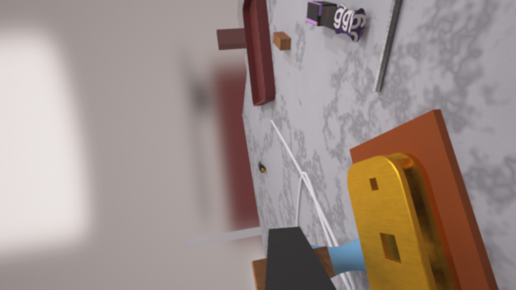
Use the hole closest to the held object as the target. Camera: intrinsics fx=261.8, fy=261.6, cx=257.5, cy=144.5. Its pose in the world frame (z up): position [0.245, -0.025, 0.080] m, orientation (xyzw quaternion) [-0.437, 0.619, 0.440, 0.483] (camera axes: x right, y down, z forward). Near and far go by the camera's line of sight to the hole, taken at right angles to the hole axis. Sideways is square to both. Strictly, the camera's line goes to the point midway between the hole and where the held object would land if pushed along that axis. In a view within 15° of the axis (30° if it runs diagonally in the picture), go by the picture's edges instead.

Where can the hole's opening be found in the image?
(389, 247)
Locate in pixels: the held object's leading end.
(326, 261)
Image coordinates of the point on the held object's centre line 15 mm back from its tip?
(290, 269)
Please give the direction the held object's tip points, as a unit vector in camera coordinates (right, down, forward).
[0.98, -0.13, 0.15]
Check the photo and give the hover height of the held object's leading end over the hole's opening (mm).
29
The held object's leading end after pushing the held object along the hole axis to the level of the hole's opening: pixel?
(394, 248)
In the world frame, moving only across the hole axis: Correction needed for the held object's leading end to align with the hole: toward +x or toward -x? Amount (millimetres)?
0 mm
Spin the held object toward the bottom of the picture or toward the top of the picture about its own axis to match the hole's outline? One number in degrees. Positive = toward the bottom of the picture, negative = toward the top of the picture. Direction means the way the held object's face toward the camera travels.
14
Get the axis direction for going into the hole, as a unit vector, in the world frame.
[0.00, 0.00, -1.00]
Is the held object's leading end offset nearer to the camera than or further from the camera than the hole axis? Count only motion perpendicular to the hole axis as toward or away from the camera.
Nearer
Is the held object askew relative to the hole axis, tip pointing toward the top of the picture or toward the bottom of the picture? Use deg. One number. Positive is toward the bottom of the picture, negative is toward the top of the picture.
0
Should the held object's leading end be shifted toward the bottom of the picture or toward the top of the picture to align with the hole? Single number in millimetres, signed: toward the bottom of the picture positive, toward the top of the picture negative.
-1
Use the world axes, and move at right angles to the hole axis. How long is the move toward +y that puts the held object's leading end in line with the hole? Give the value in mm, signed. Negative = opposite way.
3
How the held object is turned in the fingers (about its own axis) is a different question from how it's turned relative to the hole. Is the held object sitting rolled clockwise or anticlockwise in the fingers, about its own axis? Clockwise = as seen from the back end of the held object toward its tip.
Anticlockwise
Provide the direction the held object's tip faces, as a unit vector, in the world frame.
[0.01, 0.00, -1.00]
